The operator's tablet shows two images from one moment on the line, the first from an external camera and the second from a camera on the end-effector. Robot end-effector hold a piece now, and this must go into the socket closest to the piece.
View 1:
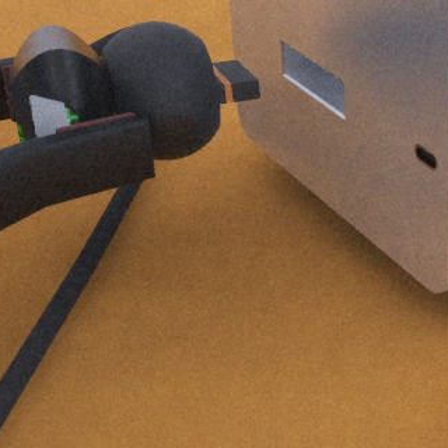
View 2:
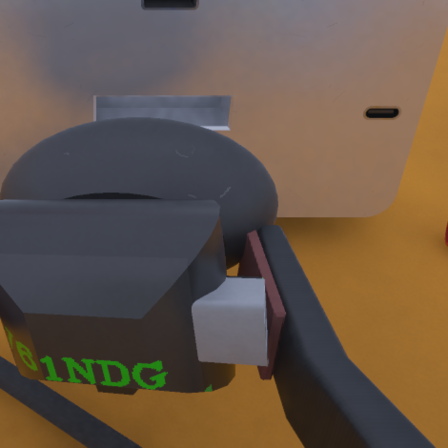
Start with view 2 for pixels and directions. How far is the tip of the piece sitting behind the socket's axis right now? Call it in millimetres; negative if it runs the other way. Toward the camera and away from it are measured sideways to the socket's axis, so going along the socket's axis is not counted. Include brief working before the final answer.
View 2: tip at (149, 139), socket at (163, 112)
View 1: tip at (248, 78), socket at (311, 78)
Let g be the gap along the axis, d the offset away from view 2's camera, and s the offset to the right in view 2
s ≈ -4.7 mm
In view 2 it looks 5.7 mm out along the axis: 0.5 g + 0.87 d + 0.03 s = 5.7
In view 1 it looks 16.5 mm out along the axis: 0.91 g + 0.09 d - 0.41 s = 16.5
Solving: g = 16.3 mm, d = -2.6 mm
=> -2.6
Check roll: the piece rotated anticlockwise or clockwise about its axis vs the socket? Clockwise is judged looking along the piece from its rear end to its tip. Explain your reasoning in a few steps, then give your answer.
Across its tip, its midline runs from (90, 141) to (211, 137)
Matched to the socket, that would run from (89, 132) to (211, 147)
So it's rolled about 10° anticlockwise
=> Anticlockwise
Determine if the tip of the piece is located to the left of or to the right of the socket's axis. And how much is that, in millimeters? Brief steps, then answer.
Tip at (149, 139), socket at (163, 112)
Gap along the axis ≈ 16.3 mm
Pushed straight in, it lands at (144, 107)
Its miss has a component of 17.7 px to the left
Scale that way ≈ 3.79 px/mm
Offset = 17.7 / 3.79 = 4.7 mm
=> Left, 4.7 mm
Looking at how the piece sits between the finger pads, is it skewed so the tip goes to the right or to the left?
Right
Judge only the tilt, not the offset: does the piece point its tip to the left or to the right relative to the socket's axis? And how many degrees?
Right, 13°
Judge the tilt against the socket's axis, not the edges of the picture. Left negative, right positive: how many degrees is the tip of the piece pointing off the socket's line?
13°
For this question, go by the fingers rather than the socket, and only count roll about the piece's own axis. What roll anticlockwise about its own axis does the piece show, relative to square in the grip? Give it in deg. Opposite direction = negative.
+10
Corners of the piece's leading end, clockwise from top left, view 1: (237, 60), (258, 79), (260, 97), (239, 76)
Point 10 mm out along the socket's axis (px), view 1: (278, 85)
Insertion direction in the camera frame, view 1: [0.87, -0.28, 0.40]
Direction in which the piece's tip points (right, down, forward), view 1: [0.96, -0.18, 0.21]
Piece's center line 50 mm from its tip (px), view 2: (105, 295)
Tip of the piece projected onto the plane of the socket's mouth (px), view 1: (302, 66)
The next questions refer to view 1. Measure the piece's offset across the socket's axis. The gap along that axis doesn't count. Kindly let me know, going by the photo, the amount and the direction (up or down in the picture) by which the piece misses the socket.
Up, 3.6 mm
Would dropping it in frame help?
Yes
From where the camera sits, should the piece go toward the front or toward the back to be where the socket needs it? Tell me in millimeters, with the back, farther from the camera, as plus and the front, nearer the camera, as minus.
-4.0 mm
